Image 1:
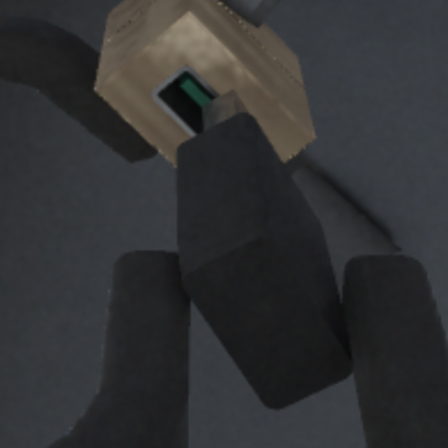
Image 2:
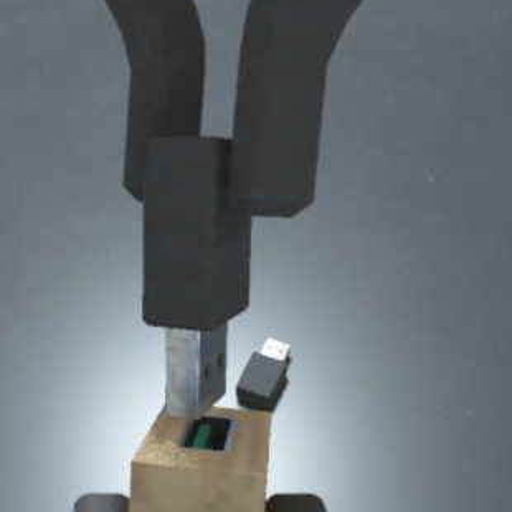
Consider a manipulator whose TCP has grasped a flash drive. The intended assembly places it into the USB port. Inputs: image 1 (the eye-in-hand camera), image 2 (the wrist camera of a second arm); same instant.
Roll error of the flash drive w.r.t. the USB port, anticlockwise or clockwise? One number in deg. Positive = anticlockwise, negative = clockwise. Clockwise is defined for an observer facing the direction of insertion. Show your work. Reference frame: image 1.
Across its tip, its midline runs from [225, 144] to [258, 127]
Matched to the USB port, that would run from [228, 147] to [256, 124]
So it's rolled about 12° clockwise
Answer: -12

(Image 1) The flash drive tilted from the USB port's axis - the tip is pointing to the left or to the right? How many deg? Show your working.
Tip at [242, 136]
30 mm back along its center line: [264, 292]
If it were straight, that would be at [258, 301]
The difference has a component of 6.8 px to the right
At about 10.96 px/mm, that's 6.8 / 10.96 = 0.6 mm
Its rear end leans asin(0.6 / 30) = 1° that way, so its tip points to the left
Answer: left, 1 degree

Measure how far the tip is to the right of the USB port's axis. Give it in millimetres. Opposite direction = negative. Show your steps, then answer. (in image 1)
Tip at [242, 136], USB port at [206, 116]
Gap along the axis ≈ 2.1 mm
Pushed straight in, it lands at [241, 127]
Its miss has a component of 34.5 px to the right
Scale that way ≈ 8.34 px/mm
Offset = 34.5 / 8.34 = 4.1 mm
Answer: 4.1

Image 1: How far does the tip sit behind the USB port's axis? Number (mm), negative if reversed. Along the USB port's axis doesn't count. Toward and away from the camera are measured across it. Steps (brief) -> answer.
Image 1: tip at [242, 136], USB port at [206, 116]
Image 2: tip at [196, 405], USB port at [208, 432]
Let g be the gap along the axis, d the offset away from image 1's camera, and s the offset to the right in image 1
s ≈ 4.1 mm
In image 1 it looks 2.4 mm out along the axis: 0.48 g + 0.88 d - 0.03 s = 2.4
In image 2 it looks 3.4 mm out along the axis: 0.94 g + 0.24 d + 0.23 s = 3.4
Solving: g = 2.2 mm, d = 1.7 mm
Answer: 1.7

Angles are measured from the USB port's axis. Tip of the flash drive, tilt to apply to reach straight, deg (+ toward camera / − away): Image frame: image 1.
2°

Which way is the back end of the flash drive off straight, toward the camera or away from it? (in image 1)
Toward the camera, by 2°.

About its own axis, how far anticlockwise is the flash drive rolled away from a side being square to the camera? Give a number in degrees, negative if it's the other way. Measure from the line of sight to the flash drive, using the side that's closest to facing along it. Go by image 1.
22

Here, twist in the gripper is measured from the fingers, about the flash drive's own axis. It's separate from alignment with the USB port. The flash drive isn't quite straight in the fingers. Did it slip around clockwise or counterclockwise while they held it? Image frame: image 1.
It slipped around counterclockwise, 31 degrees.

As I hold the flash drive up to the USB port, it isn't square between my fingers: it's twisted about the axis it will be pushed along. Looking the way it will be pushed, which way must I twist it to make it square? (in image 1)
Clockwise

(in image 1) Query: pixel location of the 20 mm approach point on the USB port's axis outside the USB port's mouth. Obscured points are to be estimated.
[209, 211]

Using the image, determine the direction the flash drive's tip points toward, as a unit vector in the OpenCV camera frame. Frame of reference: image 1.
[-0.01, -0.32, 0.95]

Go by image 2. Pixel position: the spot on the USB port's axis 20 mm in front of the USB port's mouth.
[217, 277]

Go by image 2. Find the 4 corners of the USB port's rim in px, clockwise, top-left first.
[195, 415], [232, 419], [223, 452], [182, 447]

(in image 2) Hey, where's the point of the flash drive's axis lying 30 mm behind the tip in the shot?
[201, 178]

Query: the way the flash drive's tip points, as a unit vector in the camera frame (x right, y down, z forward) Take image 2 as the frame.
[-0.01, 0.99, 0.13]

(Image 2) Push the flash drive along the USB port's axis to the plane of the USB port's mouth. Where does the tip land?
[196, 420]

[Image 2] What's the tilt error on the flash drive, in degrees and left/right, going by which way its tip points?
2° right

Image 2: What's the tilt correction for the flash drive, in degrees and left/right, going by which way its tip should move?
2° left
